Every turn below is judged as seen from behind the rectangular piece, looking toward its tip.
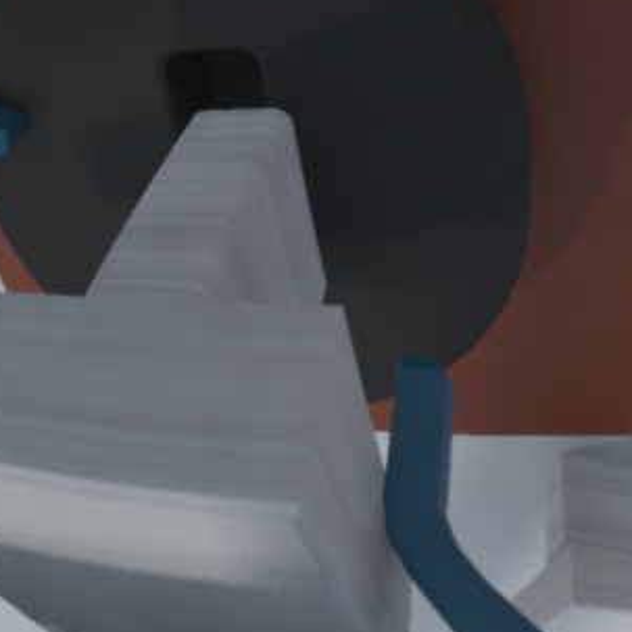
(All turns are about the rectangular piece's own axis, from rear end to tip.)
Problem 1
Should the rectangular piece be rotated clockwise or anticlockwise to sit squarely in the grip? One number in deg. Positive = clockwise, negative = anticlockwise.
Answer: -2.2

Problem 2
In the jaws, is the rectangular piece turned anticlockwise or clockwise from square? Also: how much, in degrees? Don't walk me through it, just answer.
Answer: Clockwise, 2.2 degrees
